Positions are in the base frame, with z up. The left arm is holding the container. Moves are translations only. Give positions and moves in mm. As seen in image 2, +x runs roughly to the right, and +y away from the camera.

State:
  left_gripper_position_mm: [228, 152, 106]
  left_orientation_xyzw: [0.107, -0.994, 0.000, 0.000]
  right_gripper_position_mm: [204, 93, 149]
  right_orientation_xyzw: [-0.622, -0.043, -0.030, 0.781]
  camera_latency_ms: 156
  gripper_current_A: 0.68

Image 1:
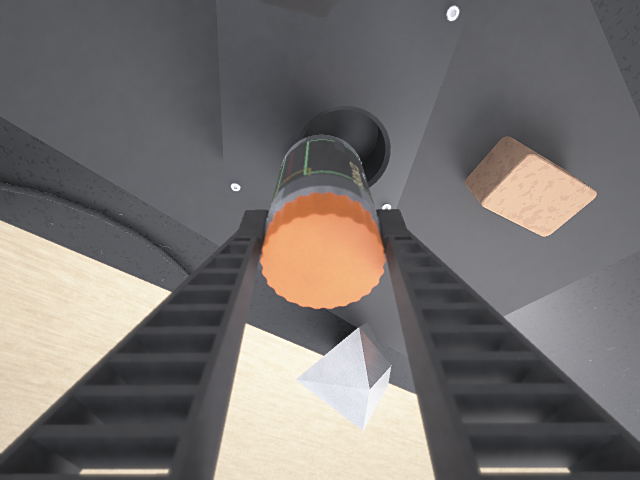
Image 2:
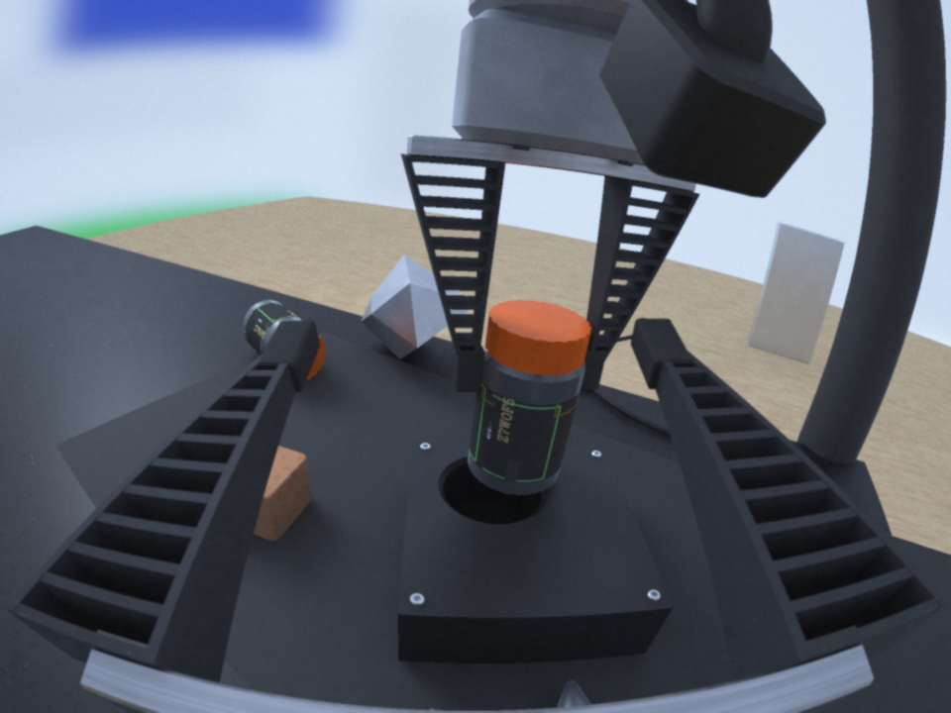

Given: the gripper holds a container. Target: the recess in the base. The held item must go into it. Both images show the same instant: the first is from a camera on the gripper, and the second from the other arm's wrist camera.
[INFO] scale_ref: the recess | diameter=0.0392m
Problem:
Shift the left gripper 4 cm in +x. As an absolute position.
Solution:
[268, 152, 106]

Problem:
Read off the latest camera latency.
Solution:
156 ms
